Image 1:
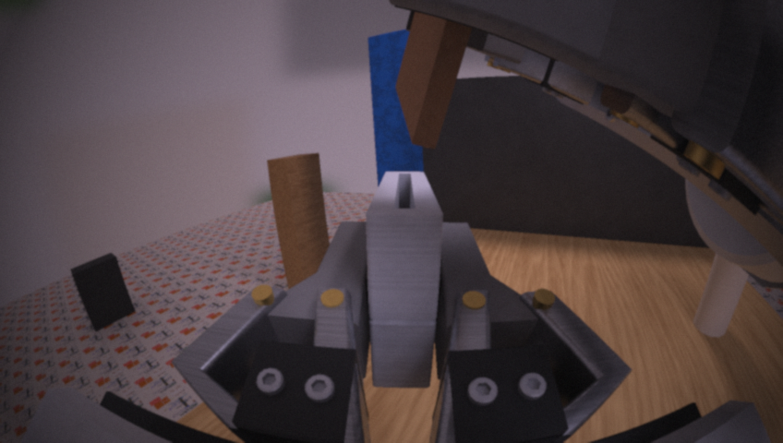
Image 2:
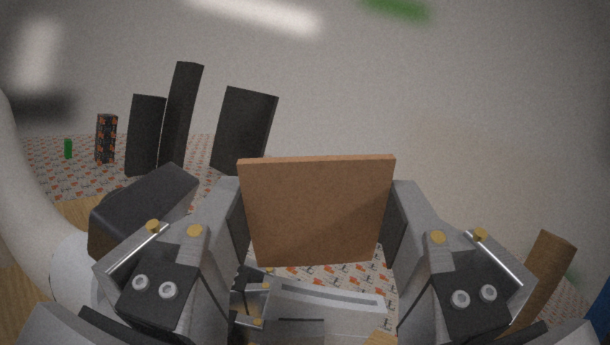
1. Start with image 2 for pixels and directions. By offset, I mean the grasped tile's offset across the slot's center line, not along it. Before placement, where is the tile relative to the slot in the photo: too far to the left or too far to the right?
It's too far to the left.
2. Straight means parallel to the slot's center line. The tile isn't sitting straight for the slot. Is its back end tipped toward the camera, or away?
Toward
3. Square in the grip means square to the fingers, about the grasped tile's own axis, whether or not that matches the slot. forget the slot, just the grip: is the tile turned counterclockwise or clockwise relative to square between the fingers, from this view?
counterclockwise
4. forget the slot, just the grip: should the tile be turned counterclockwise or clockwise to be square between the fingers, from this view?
clockwise
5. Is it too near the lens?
Yes
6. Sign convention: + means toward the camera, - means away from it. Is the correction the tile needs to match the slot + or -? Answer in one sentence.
The correction is -.
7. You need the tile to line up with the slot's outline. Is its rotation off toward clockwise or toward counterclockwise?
It's off toward counterclockwise.
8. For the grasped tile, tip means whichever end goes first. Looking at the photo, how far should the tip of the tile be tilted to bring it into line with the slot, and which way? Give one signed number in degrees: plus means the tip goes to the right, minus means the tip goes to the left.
-10°
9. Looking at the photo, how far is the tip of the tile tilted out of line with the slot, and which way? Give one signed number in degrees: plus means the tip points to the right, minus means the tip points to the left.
10°
